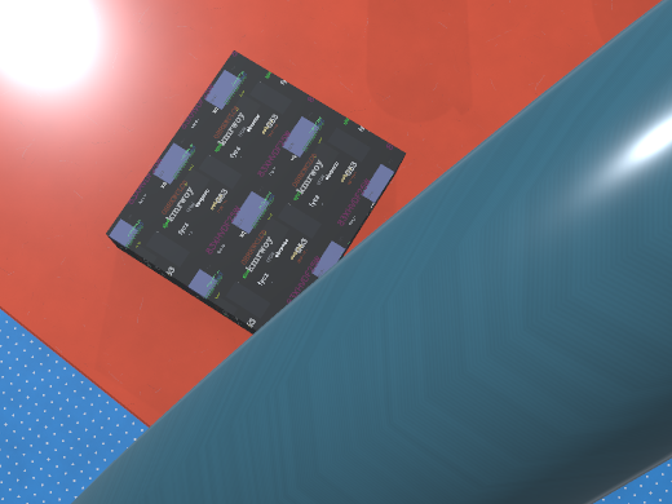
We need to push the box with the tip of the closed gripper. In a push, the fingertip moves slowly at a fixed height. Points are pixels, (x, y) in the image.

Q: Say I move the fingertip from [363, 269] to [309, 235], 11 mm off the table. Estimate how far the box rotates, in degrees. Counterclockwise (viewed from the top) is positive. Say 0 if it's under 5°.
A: 0
